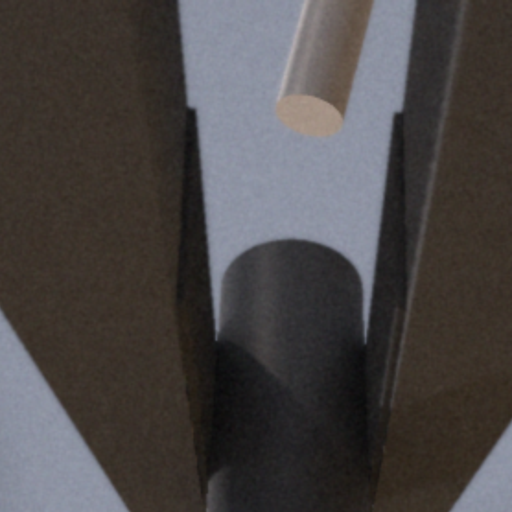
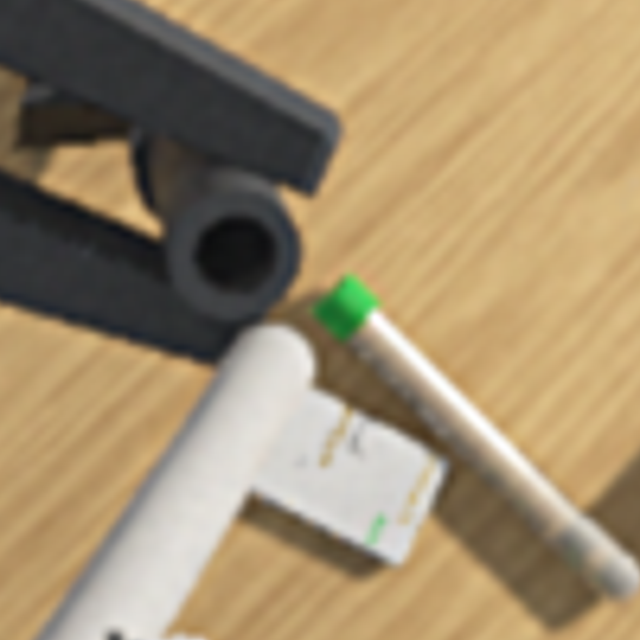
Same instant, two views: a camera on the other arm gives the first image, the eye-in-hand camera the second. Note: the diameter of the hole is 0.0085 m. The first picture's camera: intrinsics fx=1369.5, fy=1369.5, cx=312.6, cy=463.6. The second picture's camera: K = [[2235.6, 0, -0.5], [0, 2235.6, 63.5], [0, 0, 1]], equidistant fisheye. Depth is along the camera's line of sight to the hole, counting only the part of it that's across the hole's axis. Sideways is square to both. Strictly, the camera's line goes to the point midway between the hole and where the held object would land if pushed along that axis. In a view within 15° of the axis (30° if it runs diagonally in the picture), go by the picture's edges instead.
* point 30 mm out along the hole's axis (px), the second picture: (273, 356)
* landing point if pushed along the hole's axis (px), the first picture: (307, 299)
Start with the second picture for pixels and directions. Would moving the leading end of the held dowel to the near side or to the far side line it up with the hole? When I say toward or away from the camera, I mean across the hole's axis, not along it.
near side
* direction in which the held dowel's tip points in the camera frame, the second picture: [0.36, -0.28, 0.89]
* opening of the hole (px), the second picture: (236, 255)
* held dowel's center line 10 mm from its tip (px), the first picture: (329, 39)
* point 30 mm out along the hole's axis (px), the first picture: (295, 92)
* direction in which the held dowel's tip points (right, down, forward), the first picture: [-0.22, 0.92, -0.33]
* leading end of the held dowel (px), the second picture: (272, 364)
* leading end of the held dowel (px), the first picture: (309, 116)
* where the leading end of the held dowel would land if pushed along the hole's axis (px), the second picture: (239, 272)
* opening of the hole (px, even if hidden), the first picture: (291, 291)
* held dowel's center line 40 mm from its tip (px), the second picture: (132, 585)
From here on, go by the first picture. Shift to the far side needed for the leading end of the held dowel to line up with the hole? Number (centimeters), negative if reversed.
-0.09
